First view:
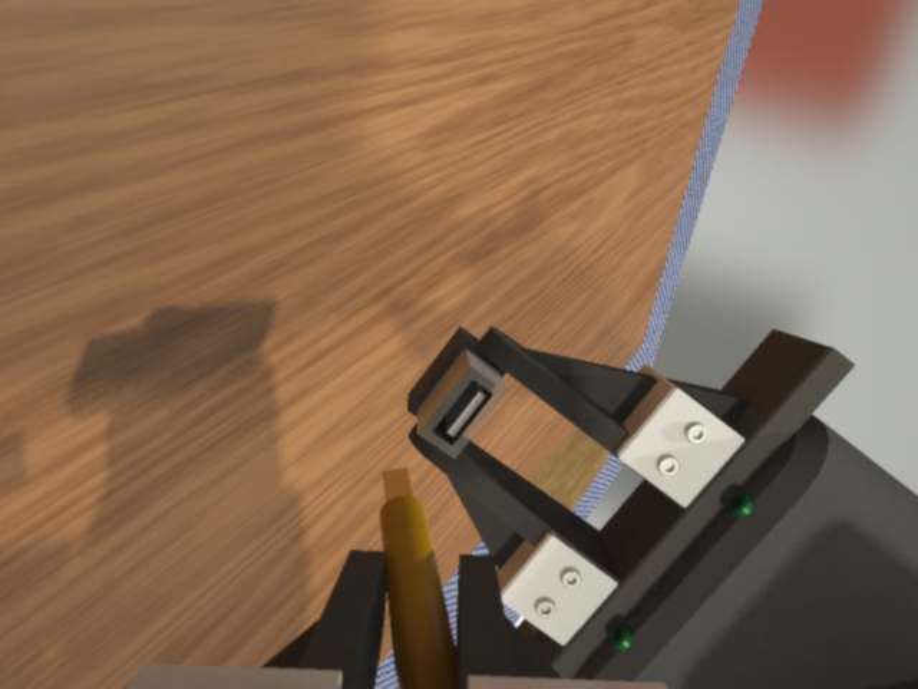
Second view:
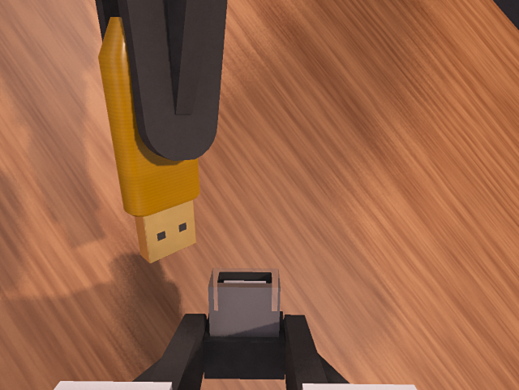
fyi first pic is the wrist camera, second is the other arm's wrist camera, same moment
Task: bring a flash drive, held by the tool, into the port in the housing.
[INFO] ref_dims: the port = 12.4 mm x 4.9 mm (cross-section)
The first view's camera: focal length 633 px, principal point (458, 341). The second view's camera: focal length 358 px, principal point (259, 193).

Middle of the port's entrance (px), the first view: (462, 413)
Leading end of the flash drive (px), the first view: (400, 498)
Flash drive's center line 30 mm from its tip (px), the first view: (420, 622)
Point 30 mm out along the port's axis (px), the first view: (478, 490)
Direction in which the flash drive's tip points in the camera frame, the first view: [-0.17, -0.31, 0.93]
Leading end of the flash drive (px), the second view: (169, 249)
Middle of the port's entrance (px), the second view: (245, 277)
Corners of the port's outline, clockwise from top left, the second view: (219, 271), (271, 272), (272, 283), (216, 282)
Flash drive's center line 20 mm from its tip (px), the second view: (159, 167)
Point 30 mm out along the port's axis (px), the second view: (244, 148)
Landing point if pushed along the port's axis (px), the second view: (171, 273)
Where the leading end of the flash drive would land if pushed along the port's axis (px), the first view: (400, 481)
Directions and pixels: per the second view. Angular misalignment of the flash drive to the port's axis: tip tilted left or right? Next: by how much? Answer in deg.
Right, 1°
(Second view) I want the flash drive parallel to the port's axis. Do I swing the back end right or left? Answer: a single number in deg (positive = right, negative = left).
1
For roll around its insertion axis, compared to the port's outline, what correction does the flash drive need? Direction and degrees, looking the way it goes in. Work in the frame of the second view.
Clockwise 44°
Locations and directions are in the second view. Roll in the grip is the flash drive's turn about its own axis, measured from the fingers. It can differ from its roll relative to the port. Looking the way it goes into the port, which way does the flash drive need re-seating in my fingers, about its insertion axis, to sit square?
Clockwise
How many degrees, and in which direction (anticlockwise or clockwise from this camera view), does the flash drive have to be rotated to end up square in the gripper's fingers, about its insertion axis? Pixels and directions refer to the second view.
9°, clockwise
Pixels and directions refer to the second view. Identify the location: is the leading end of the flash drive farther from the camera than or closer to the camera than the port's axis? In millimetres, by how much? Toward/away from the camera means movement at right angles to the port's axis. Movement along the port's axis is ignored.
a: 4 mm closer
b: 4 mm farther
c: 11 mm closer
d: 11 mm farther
b
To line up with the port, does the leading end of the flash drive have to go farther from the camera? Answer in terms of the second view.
No
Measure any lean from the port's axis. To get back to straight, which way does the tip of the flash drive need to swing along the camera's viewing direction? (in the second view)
Toward the camera
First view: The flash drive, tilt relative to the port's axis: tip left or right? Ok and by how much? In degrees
Left, 6°
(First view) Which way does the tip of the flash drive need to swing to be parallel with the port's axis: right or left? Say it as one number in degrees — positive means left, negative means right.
-6
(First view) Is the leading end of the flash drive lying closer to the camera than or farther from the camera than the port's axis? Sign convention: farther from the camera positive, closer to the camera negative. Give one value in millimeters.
13
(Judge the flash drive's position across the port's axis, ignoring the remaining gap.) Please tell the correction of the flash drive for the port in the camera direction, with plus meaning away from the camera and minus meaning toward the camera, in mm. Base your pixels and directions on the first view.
-13 mm
